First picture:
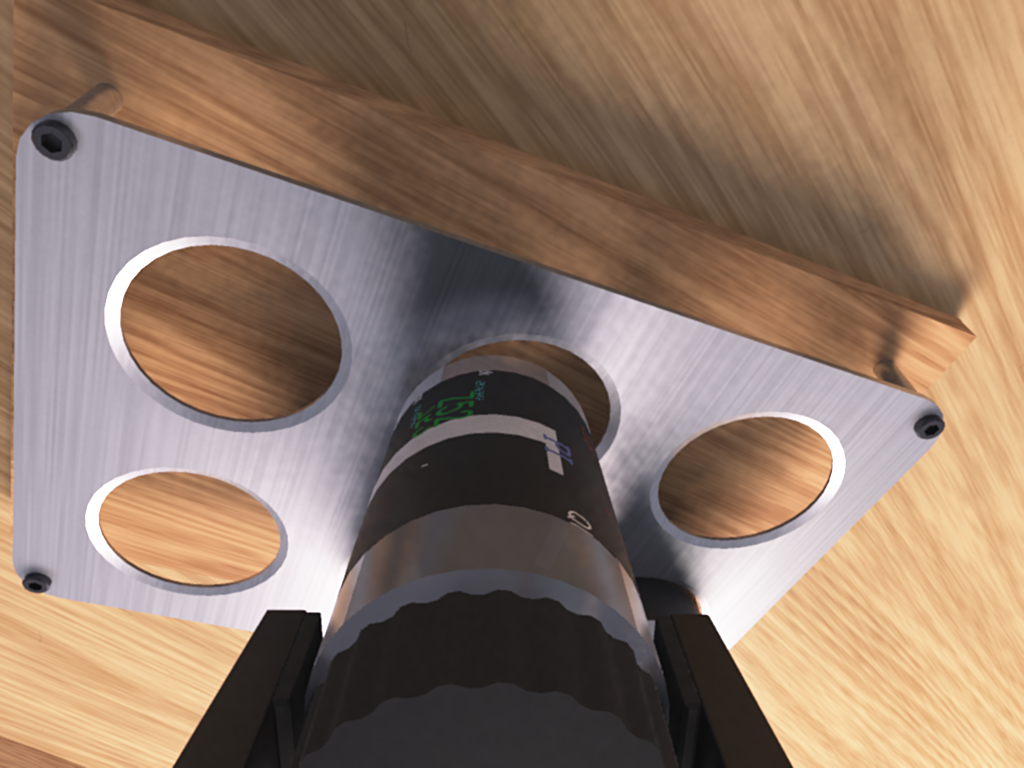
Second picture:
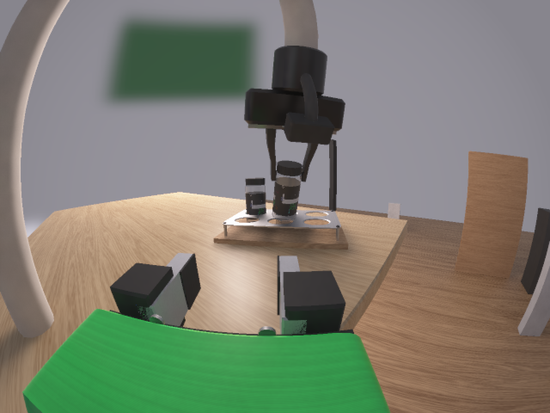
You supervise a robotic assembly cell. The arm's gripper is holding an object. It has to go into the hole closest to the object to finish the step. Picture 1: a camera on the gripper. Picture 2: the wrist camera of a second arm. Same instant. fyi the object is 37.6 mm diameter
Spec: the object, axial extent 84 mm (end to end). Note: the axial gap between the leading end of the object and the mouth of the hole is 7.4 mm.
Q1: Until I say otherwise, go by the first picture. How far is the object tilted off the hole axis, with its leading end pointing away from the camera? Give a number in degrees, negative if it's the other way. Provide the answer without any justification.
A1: 19
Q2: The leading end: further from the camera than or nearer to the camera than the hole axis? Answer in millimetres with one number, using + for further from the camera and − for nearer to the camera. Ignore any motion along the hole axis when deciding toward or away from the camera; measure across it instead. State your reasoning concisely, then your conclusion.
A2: The first picture: leading end at (492, 444), hole at (515, 422)
The second picture: leading end at (283, 216), hole at (280, 220)
Let g be the gap along the axis, d the offset away from the first picture's camera, and s the offset to the right in the first picture
s ≈ -4.9 mm
In the first picture it looks 4.0 mm out along the axis: 0.66 g + 0.75 d + 0.02 s = 4.0
In the second picture it looks 7.2 mm out along the axis: 0.97 g + 0.23 d - 0.06 s = 7.2
Solving: g = 7.4 mm, d = -1.0 mm
Answer: -1.0
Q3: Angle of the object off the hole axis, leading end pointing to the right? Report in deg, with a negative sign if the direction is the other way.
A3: 1
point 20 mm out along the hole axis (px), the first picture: (521, 494)
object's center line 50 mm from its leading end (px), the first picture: (489, 603)
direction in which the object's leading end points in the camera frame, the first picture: [-0.01, -0.33, 0.94]
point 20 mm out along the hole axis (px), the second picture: (280, 208)
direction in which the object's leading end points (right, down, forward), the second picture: [-0.08, 0.88, 0.47]
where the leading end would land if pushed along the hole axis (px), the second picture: (284, 220)
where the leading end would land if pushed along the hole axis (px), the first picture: (490, 420)
